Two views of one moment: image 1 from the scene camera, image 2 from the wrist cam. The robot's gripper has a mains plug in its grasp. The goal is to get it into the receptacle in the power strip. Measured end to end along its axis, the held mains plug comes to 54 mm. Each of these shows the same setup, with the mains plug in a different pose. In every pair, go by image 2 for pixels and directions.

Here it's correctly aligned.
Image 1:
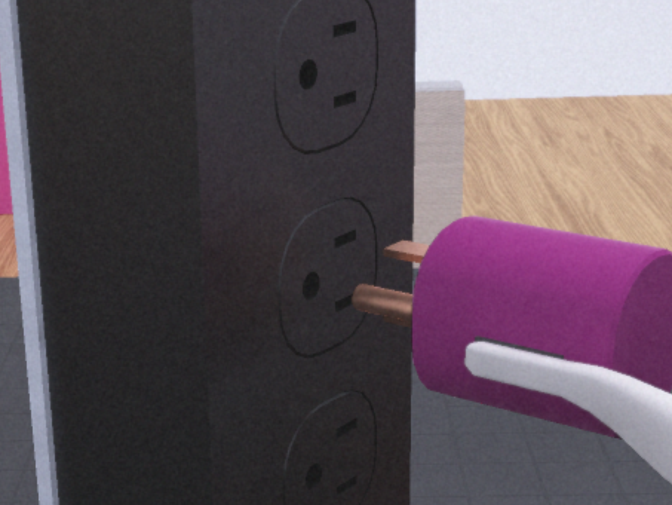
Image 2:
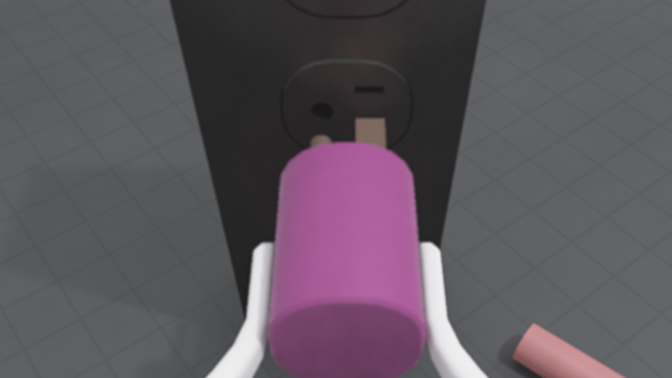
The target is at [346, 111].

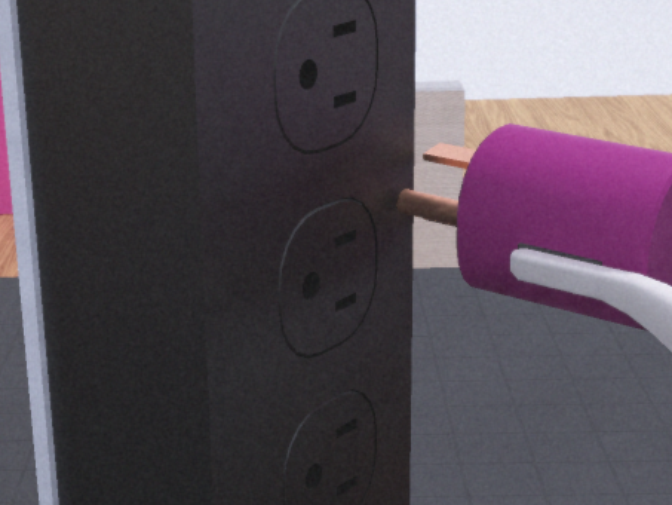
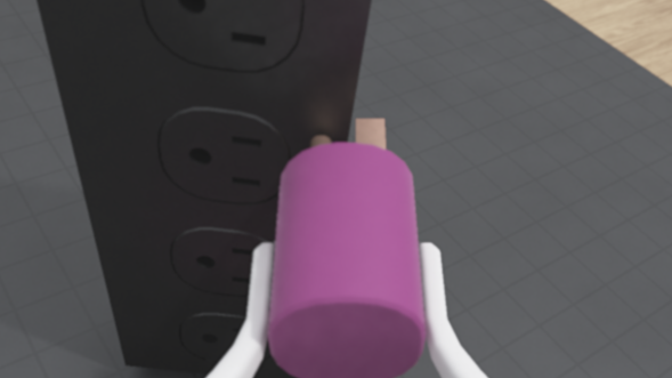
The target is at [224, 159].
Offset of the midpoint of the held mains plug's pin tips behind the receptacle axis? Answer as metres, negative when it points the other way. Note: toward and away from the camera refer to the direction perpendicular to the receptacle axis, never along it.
-0.012
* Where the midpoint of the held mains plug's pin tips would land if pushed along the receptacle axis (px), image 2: [346, 139]
